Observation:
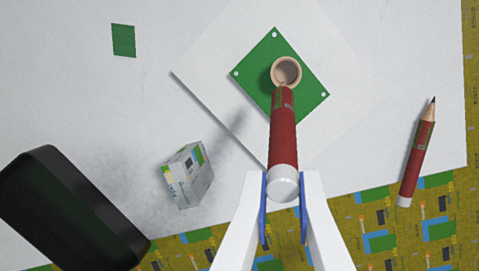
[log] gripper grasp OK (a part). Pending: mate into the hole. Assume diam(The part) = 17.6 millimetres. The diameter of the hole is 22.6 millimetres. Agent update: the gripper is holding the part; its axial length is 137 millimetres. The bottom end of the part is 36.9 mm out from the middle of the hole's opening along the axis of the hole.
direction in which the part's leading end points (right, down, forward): [0.00, -0.67, 0.74]
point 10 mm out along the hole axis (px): [286, 73]
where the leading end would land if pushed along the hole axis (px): [282, 79]
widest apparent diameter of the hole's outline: 26 px
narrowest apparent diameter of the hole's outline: 24 px
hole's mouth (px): [286, 73]
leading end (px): [282, 82]
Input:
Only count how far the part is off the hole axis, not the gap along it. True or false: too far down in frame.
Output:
True
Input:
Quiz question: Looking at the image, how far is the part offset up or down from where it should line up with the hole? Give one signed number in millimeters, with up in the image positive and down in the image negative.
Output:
-5.7 mm
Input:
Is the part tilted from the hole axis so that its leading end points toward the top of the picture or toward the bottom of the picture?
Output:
up
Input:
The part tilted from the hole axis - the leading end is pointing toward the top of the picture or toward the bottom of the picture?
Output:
up
